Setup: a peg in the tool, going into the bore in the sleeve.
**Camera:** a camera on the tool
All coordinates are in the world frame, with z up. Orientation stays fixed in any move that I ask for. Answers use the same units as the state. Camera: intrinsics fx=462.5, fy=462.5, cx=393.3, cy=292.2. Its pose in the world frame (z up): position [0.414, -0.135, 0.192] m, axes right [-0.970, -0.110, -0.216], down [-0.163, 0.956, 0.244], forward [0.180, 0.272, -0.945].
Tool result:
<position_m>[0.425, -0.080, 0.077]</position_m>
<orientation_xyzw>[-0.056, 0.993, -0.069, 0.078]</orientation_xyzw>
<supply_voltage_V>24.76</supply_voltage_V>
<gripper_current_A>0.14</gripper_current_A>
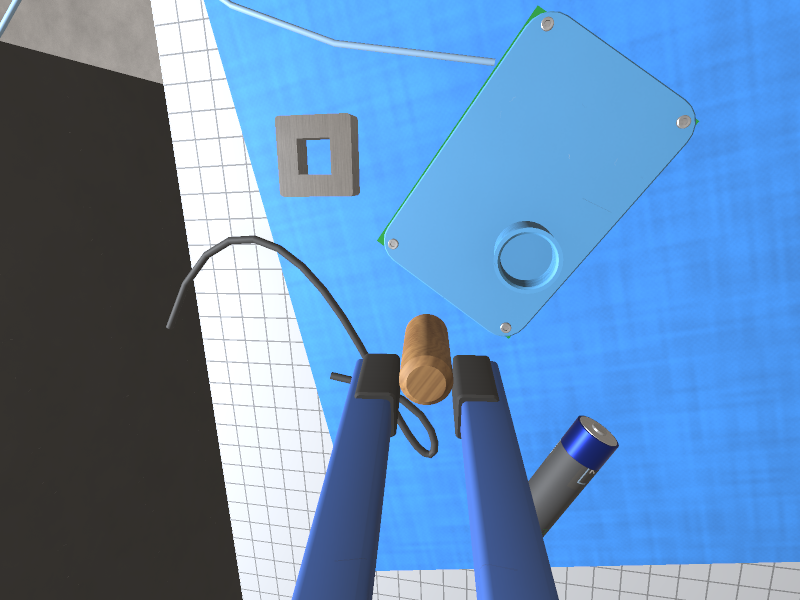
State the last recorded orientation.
[-0.056, 0.993, -0.069, 0.078]

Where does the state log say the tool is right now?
[0.425, -0.080, 0.077]

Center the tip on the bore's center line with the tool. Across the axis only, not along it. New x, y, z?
[0.397, -0.108, 0.077]
